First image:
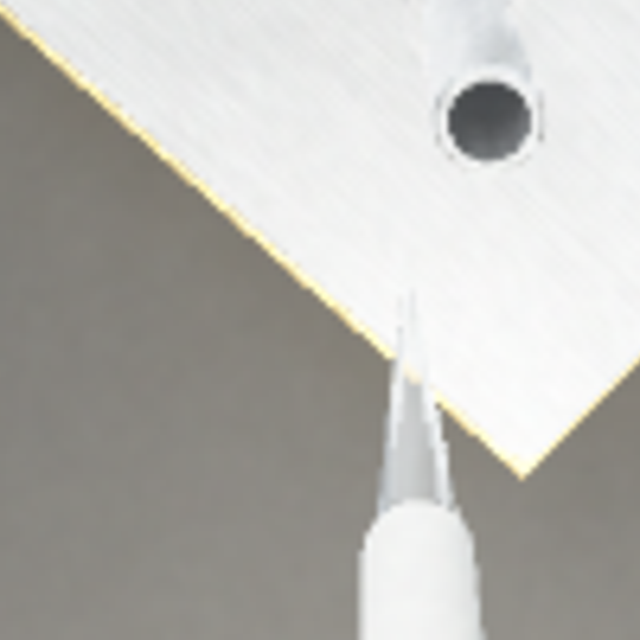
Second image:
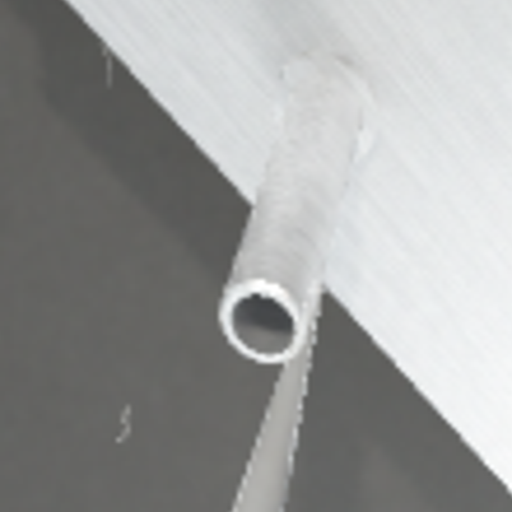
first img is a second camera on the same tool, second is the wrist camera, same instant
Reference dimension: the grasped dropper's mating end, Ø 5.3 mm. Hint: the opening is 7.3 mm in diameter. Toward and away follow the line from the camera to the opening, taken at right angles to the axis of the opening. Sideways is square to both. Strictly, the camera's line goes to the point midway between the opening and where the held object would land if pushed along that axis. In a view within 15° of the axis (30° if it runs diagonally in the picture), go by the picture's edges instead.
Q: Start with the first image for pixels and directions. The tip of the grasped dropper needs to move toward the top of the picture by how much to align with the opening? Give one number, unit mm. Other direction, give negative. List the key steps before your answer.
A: Tip at [408, 292], opening at [489, 121]
Gap along the axis ≈ 11.2 mm
Pushed straight in, it lands at [407, 256]
Its miss has a component of 135.6 px toward the bottom of the picture
Scale that way ≈ 11.17 px/mm
Offset = 135.6 / 11.17 = 12.1 mm
=> 12.1
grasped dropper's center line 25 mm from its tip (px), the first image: [412, 390]
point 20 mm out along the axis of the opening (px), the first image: [500, 174]
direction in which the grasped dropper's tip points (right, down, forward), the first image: [0.00, -0.24, 0.97]
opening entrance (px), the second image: [263, 325]
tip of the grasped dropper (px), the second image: [317, 286]
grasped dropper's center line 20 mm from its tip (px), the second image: [290, 390]
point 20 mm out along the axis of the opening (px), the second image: [234, 423]
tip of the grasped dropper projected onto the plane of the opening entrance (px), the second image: [331, 234]
